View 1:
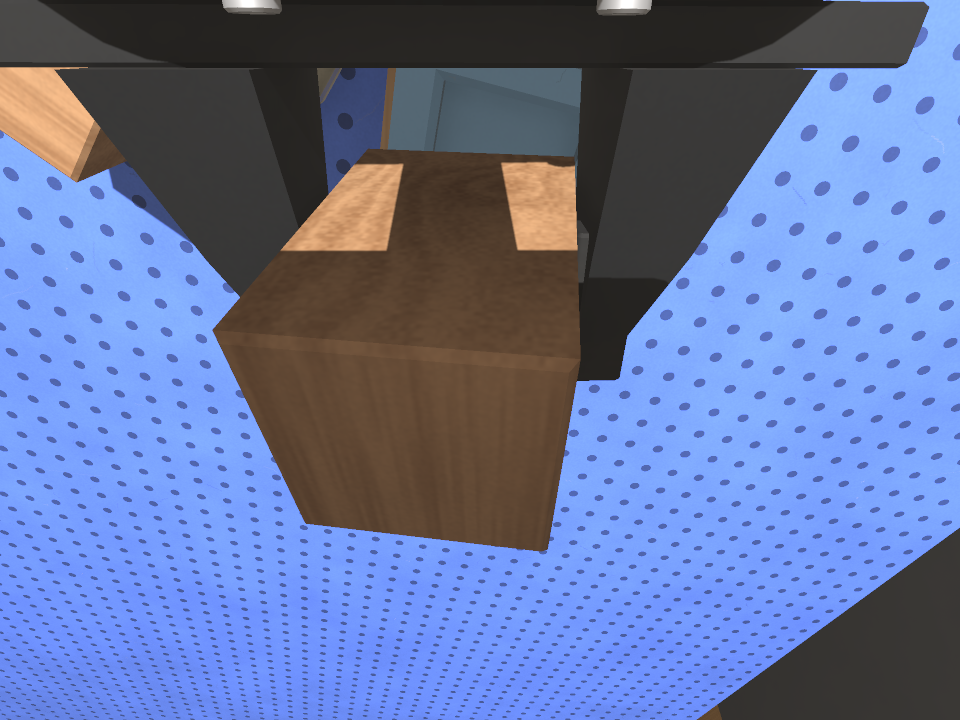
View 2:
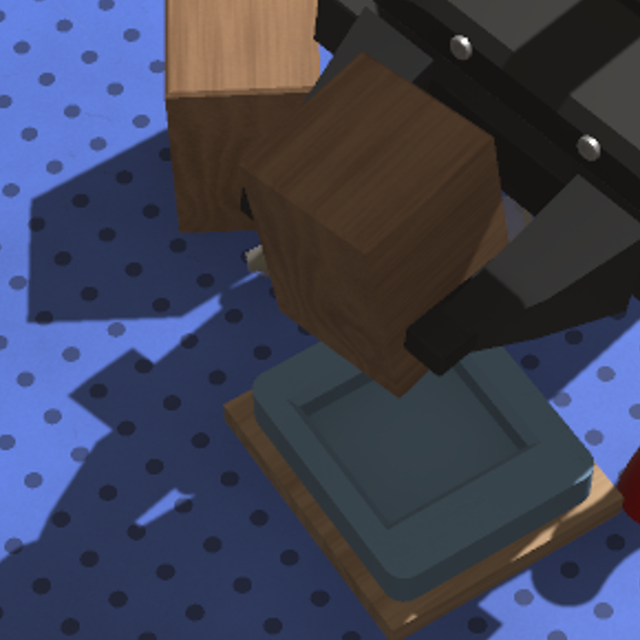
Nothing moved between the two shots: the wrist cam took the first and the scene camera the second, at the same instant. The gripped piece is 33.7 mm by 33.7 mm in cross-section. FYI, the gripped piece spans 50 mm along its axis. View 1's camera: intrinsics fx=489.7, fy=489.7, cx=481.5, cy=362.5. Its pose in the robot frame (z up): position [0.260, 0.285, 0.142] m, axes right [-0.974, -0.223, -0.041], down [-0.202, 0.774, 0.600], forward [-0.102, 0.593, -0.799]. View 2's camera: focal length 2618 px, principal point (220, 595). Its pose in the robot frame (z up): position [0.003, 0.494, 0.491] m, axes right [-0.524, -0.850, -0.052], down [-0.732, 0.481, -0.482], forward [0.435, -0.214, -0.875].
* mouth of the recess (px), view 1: (499, 178)
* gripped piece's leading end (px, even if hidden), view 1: (472, 244)
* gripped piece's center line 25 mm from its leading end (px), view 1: (448, 326)
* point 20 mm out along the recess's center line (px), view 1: (498, 205)
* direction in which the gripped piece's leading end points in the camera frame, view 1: [0.13, -0.67, 0.73]
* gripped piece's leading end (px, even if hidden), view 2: (397, 301)
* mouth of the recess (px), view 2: (413, 420)
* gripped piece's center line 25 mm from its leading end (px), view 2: (381, 228)
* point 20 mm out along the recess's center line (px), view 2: (414, 368)
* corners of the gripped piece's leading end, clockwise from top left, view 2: (286, 312), (394, 211), (509, 290), (399, 396)
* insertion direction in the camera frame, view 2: [0.05, 0.48, 0.87]
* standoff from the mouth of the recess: 39.8 mm
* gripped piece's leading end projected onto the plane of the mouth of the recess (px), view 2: (395, 409)
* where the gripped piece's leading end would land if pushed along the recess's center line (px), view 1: (481, 179)
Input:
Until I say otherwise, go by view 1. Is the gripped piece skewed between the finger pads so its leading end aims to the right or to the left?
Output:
right
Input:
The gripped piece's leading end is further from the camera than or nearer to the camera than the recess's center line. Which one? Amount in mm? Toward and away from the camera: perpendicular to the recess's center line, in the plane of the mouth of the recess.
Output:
further, 0.8 mm
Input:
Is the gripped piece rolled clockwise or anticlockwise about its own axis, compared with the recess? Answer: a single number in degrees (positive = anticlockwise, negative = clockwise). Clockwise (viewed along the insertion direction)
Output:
13
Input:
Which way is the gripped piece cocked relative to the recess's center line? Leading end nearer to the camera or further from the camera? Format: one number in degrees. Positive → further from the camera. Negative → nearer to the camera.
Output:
-6
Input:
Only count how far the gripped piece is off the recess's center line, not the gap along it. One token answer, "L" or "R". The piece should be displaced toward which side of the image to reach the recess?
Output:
R
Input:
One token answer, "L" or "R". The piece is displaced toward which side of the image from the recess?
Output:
L
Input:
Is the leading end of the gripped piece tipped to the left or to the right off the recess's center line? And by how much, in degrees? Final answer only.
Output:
right, 5°
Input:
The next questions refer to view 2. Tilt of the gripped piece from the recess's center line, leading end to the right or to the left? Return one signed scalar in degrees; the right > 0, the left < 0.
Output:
7
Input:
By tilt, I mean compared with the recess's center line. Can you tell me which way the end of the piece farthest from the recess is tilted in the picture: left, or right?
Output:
Left
